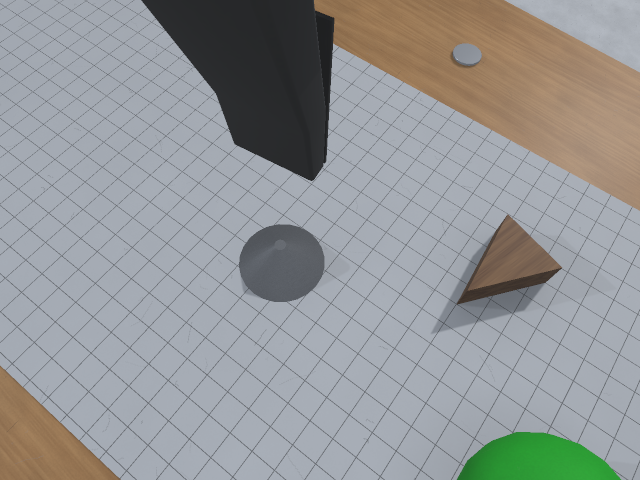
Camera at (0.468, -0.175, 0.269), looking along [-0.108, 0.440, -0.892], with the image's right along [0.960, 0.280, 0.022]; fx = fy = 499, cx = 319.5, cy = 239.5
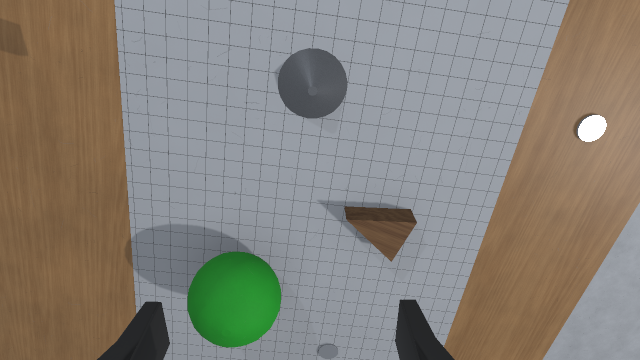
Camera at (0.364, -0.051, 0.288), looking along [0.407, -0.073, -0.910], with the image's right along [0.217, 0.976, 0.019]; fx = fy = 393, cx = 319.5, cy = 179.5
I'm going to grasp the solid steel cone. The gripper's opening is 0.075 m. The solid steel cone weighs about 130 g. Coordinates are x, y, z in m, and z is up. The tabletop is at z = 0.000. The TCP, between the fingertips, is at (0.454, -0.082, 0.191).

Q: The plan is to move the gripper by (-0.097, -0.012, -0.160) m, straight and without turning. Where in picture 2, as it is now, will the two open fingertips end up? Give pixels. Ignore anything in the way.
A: (175, 7) and (301, 7)

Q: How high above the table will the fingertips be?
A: 0.031 m

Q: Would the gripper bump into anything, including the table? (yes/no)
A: no
